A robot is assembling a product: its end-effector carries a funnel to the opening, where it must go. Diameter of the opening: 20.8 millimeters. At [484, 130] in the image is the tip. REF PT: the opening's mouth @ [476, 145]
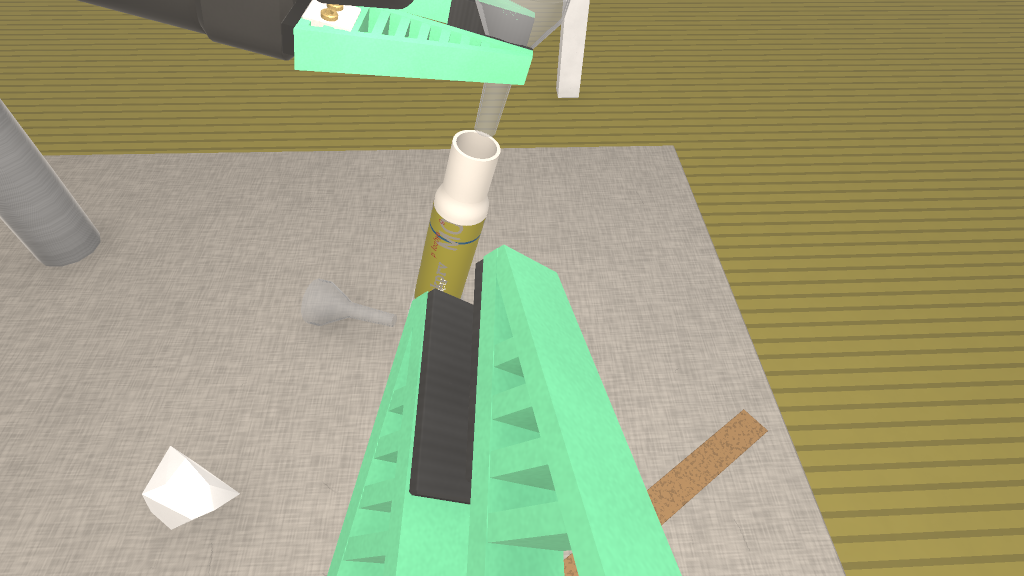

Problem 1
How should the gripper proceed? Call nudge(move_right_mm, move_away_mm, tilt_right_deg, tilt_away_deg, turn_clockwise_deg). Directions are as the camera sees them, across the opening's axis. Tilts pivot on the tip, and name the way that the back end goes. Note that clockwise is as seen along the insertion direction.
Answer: nudge(-2.0, 1.4, 0, 0, 0)
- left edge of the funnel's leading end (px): [474, 127]
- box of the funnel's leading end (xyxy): [474, 123, 495, 137]
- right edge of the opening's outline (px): [496, 151]
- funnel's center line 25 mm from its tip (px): [497, 84]
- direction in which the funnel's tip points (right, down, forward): [-0.26, 0.62, 0.74]
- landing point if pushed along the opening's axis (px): [480, 147]
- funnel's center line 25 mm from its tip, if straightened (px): [497, 84]
